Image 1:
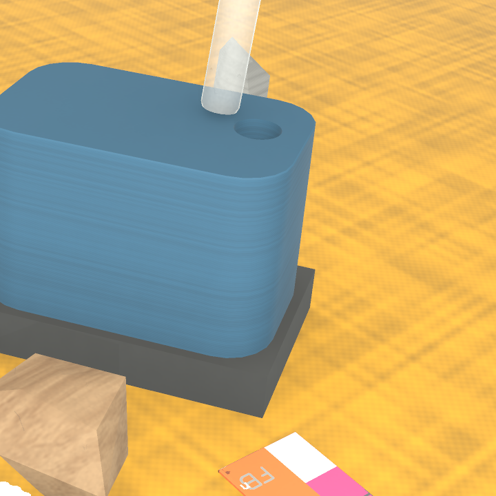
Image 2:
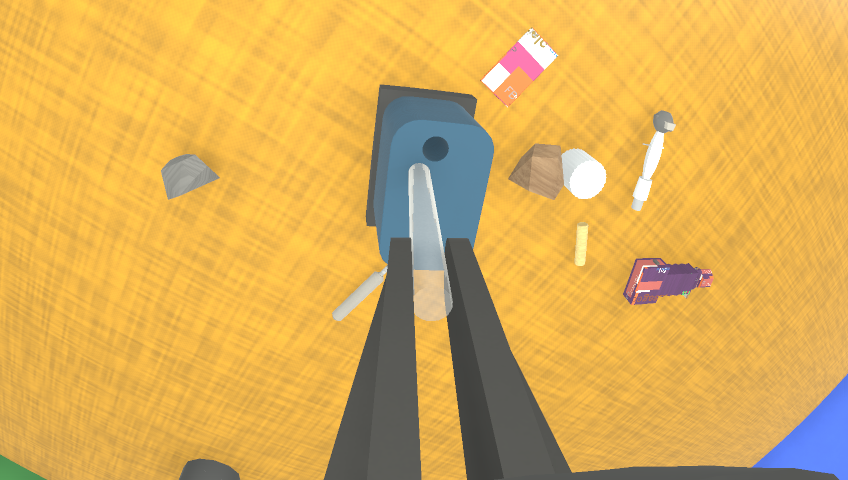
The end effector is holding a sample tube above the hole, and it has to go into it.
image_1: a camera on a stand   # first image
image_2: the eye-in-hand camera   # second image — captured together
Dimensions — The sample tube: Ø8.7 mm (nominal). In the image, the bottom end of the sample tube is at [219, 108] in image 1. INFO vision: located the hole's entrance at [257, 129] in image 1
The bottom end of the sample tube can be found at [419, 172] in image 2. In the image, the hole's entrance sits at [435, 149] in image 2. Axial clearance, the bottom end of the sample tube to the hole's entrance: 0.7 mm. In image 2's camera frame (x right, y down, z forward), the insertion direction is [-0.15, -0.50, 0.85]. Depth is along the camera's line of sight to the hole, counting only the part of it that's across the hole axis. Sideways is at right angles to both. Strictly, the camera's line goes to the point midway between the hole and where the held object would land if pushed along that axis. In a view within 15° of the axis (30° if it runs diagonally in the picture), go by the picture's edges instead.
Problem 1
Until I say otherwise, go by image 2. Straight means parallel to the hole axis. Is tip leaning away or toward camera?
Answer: away
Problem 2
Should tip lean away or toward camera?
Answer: toward
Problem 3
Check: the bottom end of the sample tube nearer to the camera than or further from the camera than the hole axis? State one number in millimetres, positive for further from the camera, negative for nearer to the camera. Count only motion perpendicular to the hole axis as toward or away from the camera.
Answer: 6
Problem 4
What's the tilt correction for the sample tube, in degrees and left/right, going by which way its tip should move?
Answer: 4° left
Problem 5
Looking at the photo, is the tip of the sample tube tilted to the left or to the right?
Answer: To the right.
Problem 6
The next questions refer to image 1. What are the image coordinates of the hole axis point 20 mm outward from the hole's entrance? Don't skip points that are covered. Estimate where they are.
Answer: [266, 41]
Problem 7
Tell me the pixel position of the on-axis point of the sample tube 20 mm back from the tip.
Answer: [236, 20]
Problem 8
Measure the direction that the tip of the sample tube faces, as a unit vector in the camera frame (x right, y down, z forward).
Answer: [-0.19, 0.89, 0.42]
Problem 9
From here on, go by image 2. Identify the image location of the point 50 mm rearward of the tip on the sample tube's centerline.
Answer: [423, 221]
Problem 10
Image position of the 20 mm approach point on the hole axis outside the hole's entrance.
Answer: [445, 167]
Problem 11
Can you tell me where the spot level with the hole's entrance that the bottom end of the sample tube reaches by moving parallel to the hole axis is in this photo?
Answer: [418, 172]
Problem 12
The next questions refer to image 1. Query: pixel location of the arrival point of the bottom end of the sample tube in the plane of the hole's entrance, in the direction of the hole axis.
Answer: [219, 111]
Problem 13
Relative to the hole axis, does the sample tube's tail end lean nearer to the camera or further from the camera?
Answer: Further
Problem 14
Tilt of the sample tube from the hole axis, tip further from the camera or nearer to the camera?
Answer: Nearer
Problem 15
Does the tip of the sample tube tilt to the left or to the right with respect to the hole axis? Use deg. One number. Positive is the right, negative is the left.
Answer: -6
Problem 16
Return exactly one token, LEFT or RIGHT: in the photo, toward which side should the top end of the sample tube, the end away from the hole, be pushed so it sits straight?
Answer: LEFT
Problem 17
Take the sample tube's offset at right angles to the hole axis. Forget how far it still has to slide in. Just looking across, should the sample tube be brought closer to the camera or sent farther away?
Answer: closer
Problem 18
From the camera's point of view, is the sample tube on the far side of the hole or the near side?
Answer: The far side
